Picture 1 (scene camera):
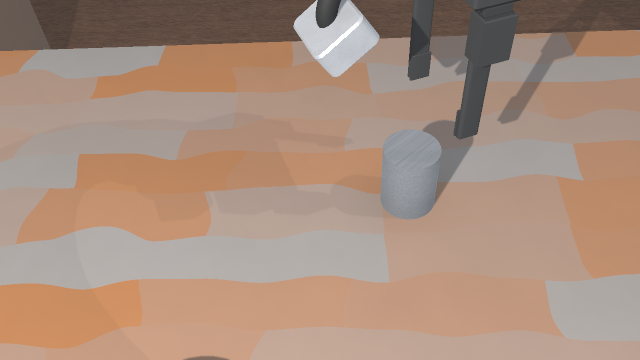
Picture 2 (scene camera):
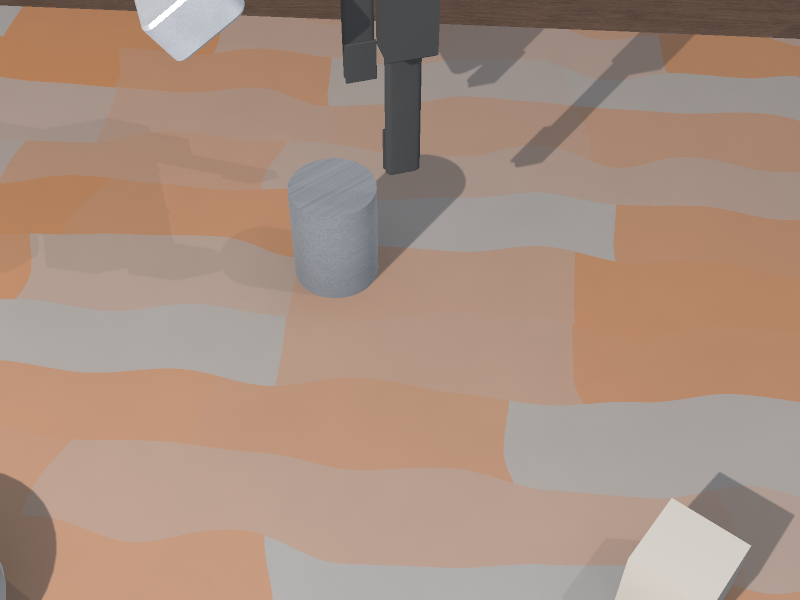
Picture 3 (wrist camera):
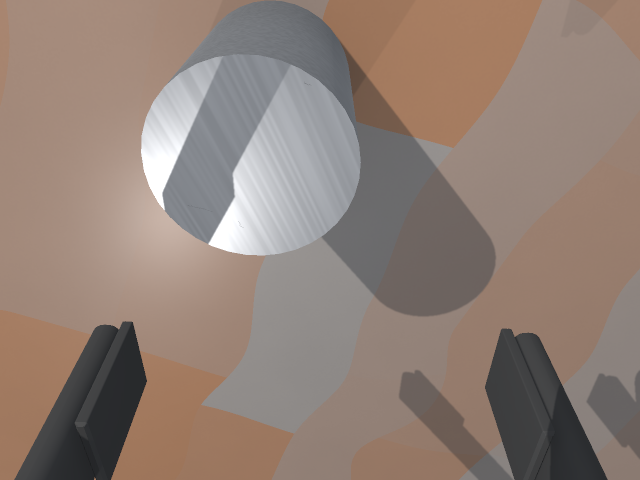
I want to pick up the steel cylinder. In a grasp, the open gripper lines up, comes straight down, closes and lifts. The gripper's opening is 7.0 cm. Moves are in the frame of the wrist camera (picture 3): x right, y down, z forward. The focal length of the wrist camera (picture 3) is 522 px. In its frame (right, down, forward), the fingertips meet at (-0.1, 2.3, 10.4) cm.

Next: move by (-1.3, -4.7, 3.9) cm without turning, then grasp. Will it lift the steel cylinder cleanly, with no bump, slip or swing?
Yes

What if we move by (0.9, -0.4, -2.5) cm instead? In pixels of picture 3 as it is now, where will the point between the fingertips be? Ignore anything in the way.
(374, 366)
